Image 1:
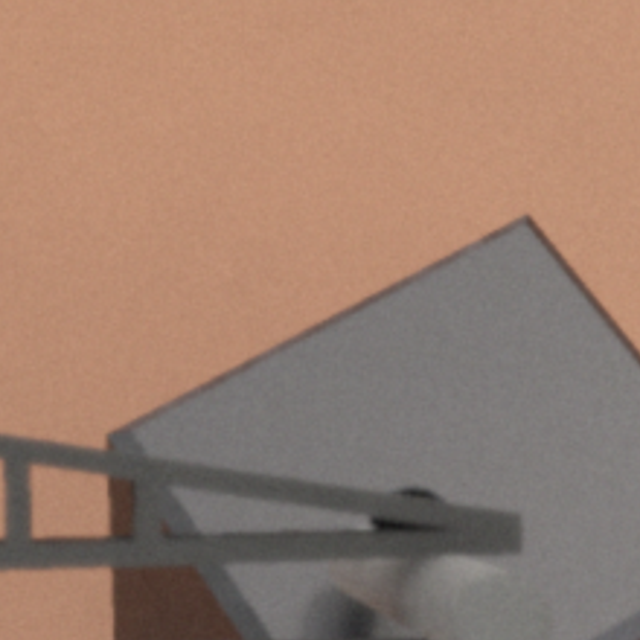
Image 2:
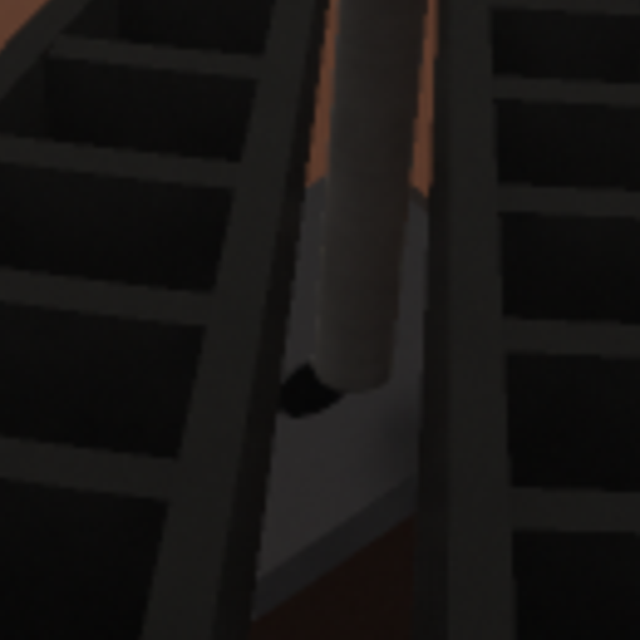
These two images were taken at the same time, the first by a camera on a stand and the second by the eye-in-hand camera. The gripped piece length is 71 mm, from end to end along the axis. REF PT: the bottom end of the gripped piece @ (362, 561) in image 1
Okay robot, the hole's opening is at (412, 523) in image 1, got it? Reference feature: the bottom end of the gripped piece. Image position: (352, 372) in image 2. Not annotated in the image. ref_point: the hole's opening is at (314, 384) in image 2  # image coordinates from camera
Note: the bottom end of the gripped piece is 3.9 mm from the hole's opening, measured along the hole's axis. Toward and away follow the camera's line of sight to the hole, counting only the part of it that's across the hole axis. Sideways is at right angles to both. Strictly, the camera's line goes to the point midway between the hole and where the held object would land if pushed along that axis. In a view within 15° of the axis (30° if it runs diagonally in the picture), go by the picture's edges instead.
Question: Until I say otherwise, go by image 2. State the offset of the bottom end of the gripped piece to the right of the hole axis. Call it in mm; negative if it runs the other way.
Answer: 2.8
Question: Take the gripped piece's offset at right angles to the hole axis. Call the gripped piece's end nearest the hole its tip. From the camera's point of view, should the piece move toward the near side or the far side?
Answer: Toward the far side.
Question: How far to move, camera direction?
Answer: 6.6 mm away from the camera.
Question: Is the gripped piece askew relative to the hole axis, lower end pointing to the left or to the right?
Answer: Left
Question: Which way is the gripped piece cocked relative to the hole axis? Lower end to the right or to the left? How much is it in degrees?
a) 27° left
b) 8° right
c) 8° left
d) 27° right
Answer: a
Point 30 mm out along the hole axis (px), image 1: (442, 337)
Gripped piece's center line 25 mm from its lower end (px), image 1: (400, 578)
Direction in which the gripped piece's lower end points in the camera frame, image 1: [-0.04, 0.05, 1.00]
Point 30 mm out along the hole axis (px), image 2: (122, 90)
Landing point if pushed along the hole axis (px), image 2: (376, 407)
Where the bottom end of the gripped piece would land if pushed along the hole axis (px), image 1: (359, 582)
